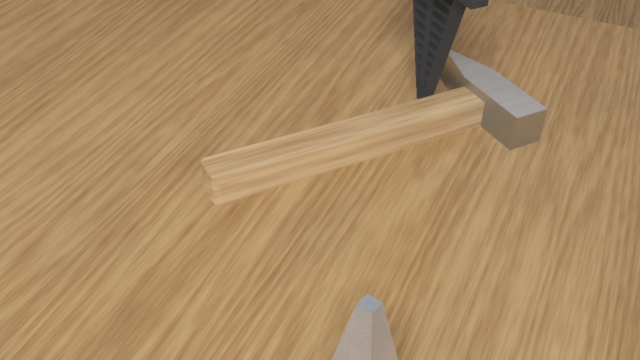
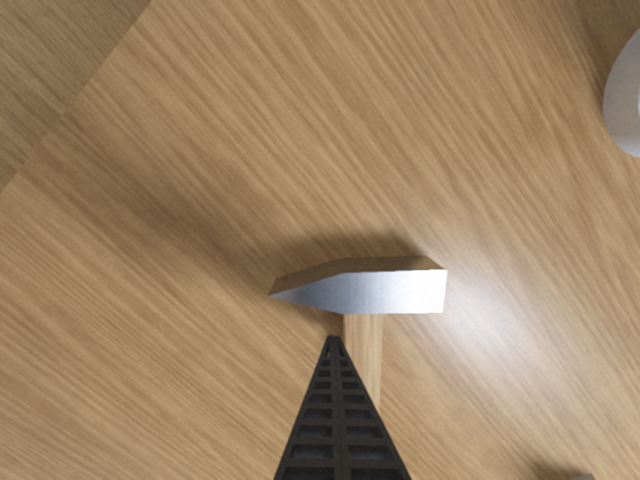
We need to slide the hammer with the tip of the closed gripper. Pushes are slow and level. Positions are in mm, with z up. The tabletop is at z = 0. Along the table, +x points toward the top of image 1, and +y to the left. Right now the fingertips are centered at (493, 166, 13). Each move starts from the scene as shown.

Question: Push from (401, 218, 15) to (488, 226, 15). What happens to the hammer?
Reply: It slides, and turns clockwise by about 35° (seen from above).

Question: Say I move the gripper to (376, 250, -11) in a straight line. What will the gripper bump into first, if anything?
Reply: The hammer

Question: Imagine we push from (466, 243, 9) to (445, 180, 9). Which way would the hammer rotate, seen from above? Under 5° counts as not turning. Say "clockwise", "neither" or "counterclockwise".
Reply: counterclockwise

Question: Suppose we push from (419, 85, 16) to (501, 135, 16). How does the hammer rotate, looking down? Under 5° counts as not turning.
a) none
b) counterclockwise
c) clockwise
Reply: a

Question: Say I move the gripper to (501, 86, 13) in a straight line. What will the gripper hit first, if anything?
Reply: The hammer

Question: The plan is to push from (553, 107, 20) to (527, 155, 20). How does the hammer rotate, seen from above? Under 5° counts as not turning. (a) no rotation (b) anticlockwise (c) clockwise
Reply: b
